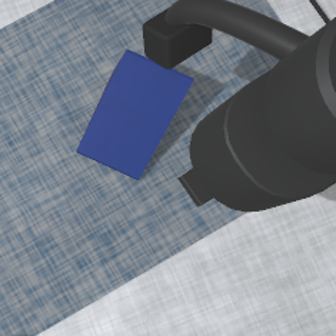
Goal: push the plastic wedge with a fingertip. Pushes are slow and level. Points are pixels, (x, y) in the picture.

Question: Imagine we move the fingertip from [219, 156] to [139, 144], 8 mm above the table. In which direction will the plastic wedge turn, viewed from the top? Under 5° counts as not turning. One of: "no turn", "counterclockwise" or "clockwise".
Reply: clockwise
